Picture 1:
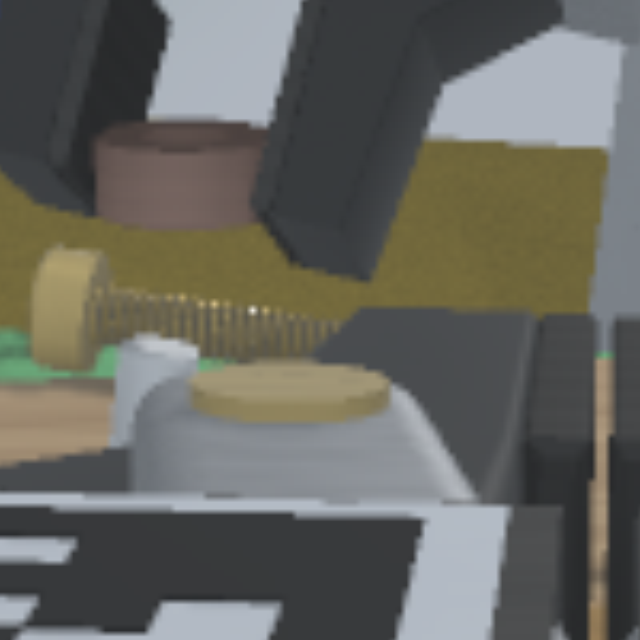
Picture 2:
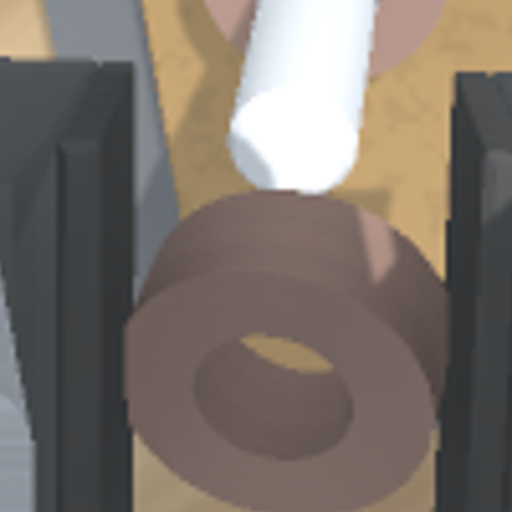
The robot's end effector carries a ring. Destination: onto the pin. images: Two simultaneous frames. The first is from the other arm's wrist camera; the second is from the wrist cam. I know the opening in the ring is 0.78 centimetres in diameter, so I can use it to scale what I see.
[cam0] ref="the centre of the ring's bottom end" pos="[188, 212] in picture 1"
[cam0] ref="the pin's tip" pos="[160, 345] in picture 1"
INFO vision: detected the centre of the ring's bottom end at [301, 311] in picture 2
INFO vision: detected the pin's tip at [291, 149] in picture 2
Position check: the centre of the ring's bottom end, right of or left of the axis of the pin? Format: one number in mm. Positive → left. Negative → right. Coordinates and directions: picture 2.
-1.9
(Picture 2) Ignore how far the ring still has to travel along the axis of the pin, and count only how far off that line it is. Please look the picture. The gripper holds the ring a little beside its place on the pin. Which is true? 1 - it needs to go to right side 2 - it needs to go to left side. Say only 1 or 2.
2
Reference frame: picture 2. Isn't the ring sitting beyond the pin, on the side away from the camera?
Yes
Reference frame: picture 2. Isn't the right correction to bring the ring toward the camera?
Yes
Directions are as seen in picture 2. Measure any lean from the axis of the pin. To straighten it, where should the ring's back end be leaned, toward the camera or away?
It should be leaned toward the camera.
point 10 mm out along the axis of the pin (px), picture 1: [170, 232]
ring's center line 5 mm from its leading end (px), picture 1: [186, 154]
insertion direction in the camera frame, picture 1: [-0.13, 0.96, 0.25]
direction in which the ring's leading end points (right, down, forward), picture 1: [-0.01, 0.96, 0.29]
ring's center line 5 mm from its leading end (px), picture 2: [279, 377]
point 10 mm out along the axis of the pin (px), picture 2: [272, 255]
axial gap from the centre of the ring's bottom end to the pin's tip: 12.2 mm
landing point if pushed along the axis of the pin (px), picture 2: [322, 176]
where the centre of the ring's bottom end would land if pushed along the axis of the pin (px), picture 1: [174, 352]
